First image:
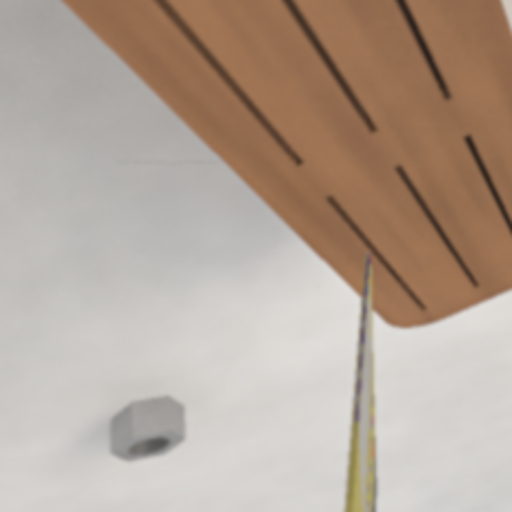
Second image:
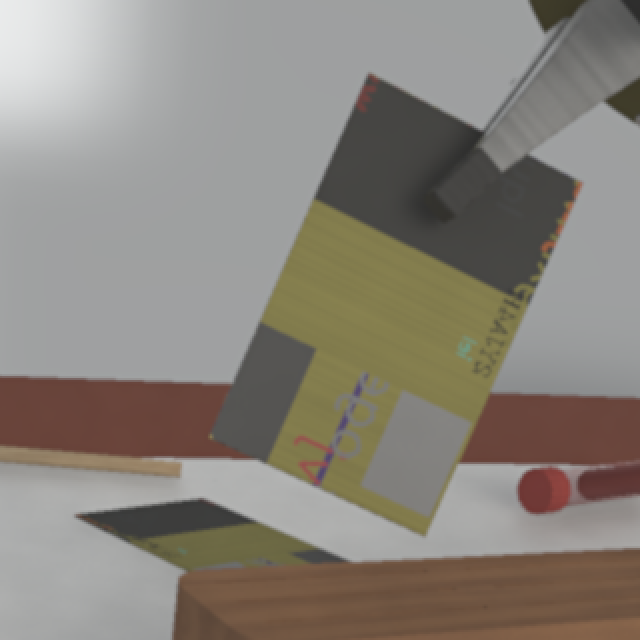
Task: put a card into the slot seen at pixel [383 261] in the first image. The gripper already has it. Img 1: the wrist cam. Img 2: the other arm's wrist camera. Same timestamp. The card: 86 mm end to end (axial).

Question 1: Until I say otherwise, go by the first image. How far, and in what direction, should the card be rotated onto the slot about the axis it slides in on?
21 degrees counterclockwise

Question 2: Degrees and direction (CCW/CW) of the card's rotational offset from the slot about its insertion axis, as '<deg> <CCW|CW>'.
21 CW

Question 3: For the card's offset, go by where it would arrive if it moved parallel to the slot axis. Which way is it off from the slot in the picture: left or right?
Left

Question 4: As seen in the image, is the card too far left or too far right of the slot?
Too far left

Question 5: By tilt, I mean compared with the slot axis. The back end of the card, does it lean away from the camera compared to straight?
No

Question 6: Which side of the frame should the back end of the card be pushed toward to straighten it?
Right

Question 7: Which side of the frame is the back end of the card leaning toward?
Left

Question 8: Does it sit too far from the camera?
Yes.
